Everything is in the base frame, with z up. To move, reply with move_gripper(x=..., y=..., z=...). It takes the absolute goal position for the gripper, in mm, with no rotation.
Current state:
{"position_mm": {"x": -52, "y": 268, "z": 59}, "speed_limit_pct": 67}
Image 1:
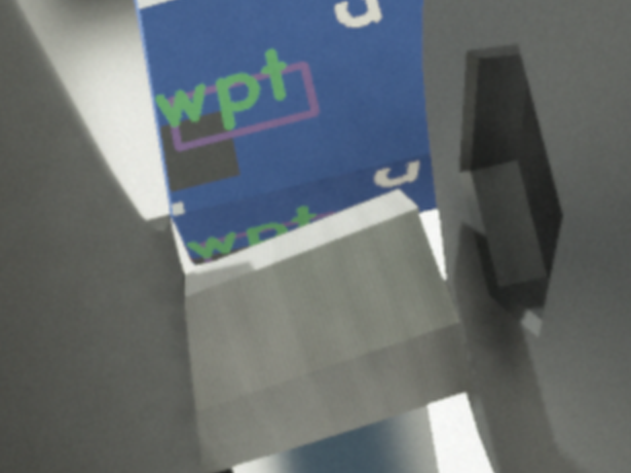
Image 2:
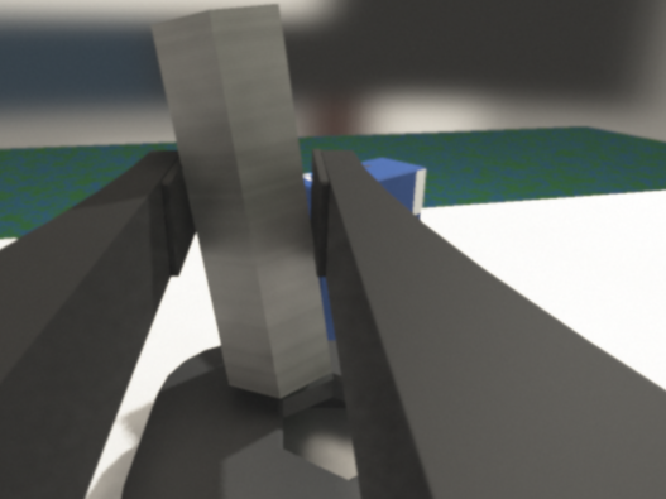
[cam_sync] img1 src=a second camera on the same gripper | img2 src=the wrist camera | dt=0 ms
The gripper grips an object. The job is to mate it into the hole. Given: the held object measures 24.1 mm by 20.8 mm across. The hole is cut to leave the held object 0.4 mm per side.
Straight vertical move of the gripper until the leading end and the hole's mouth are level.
move_gripper(x=-52, y=268, z=55)
